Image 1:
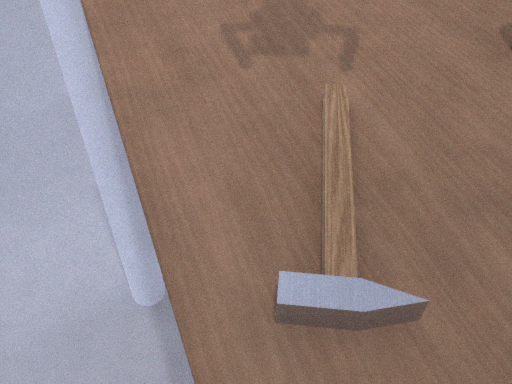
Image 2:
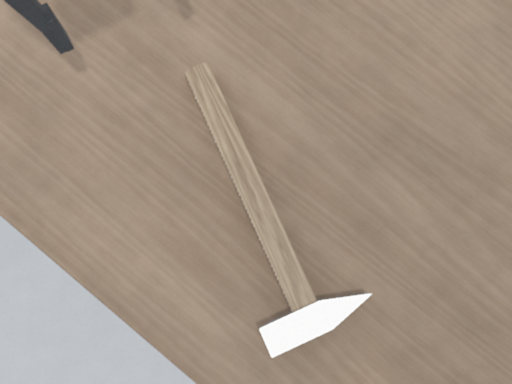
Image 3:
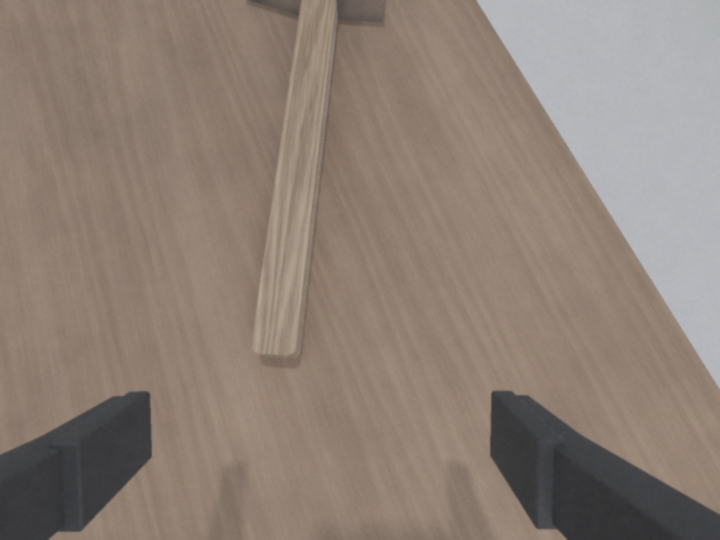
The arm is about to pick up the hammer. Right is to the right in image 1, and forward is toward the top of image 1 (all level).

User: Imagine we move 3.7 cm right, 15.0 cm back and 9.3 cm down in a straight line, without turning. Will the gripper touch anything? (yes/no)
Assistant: no
